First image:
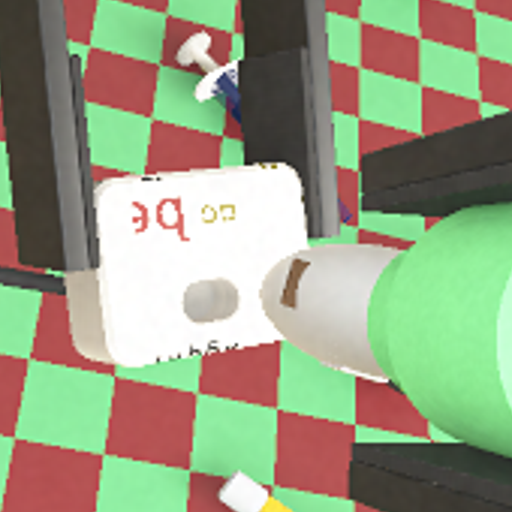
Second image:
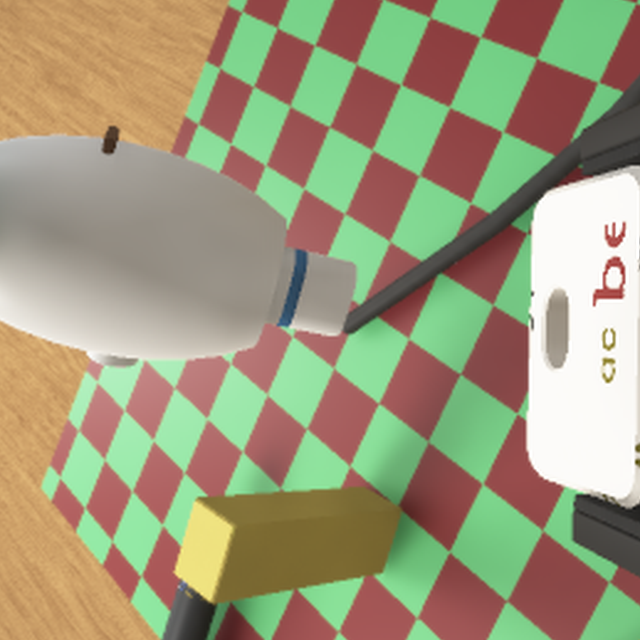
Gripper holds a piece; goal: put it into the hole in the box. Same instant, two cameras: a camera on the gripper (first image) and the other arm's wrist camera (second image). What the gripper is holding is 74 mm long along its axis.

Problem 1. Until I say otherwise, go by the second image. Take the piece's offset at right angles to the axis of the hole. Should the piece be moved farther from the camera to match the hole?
Yes

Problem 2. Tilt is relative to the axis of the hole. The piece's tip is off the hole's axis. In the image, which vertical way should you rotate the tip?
Up

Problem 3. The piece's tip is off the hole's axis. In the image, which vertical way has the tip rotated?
Down

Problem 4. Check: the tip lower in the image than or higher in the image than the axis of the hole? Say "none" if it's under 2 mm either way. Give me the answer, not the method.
higher

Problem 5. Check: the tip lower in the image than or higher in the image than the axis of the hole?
higher

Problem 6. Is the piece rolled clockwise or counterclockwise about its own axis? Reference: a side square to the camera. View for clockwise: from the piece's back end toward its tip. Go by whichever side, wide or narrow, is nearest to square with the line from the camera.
clockwise

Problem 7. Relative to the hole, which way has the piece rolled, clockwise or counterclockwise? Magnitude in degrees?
clockwise, 24°

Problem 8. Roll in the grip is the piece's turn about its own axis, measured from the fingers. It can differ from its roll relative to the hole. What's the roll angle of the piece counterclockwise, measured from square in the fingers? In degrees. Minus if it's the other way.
-14
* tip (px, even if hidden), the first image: (290, 301)
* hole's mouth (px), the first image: (211, 300)
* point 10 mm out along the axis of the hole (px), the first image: (241, 301)
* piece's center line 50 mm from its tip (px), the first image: (477, 324)
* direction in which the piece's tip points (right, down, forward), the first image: [-0.35, -0.06, 0.94]
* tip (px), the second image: (345, 300)
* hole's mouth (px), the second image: (554, 327)
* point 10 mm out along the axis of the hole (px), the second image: (485, 325)
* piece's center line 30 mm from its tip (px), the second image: (86, 244)
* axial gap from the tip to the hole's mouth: 29 mm
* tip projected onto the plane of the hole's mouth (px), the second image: (558, 307)
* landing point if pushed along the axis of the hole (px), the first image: (197, 297)

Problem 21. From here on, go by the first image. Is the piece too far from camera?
No

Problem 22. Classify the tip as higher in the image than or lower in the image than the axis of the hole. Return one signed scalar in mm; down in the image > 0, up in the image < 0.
0

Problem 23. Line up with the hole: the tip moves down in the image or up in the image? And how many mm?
0 mm
